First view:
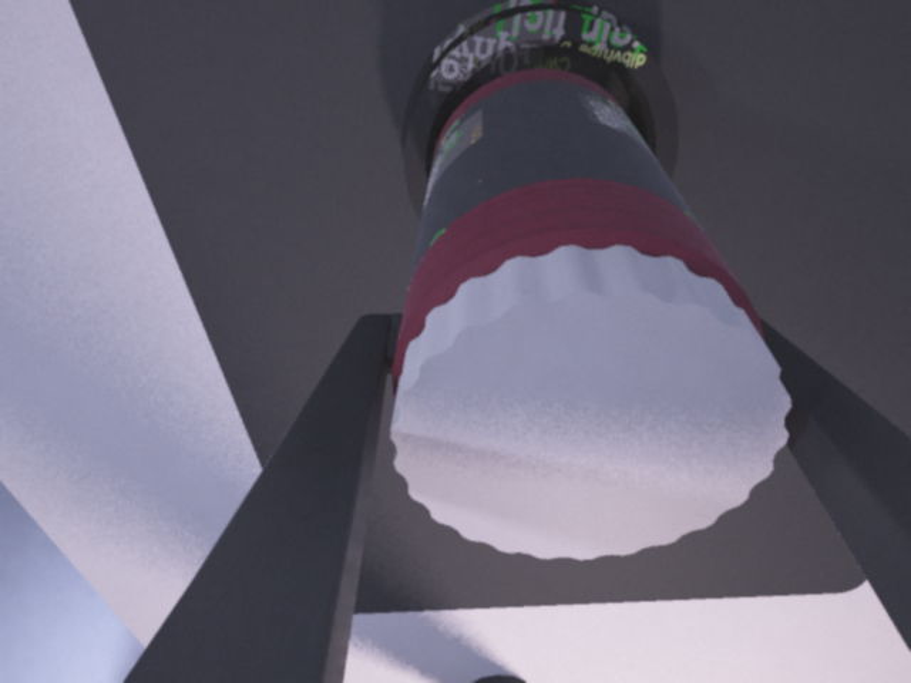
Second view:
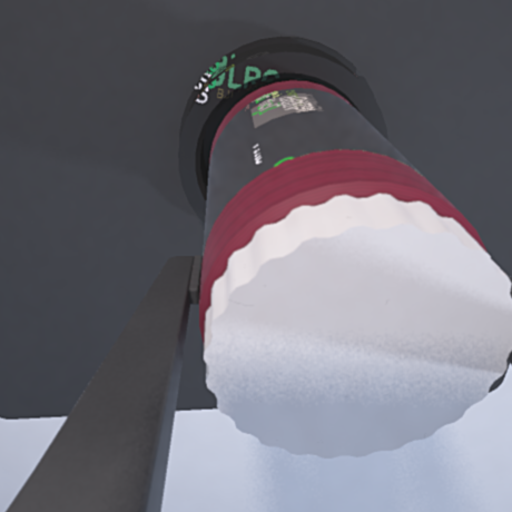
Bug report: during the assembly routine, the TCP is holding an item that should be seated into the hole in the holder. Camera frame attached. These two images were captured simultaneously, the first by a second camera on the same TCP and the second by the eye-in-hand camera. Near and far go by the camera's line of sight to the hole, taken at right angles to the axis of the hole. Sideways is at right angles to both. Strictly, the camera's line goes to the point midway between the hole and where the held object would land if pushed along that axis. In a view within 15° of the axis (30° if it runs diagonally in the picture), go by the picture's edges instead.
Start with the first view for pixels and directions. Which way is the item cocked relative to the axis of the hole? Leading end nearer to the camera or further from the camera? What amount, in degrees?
Nearer, 1°

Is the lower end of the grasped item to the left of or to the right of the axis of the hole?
Left

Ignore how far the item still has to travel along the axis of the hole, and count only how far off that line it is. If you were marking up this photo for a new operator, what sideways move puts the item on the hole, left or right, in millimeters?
Right, 2.9 mm

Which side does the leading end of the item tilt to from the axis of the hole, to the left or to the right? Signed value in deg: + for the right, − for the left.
3
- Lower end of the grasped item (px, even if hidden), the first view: (533, 176)
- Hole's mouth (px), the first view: (539, 166)
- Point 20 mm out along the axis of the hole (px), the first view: (548, 189)
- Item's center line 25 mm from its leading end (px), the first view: (539, 210)
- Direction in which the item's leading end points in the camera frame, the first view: [0.04, -0.61, 0.79]
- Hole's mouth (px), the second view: (282, 167)
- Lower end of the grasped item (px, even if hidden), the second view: (289, 164)
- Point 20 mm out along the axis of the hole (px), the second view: (286, 187)
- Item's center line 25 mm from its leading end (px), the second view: (297, 188)
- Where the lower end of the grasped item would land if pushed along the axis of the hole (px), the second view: (288, 161)
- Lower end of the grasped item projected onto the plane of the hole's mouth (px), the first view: (532, 173)

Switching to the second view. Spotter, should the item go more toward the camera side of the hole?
No

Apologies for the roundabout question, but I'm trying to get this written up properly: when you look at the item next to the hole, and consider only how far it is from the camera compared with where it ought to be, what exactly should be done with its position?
Move it farther from the camera
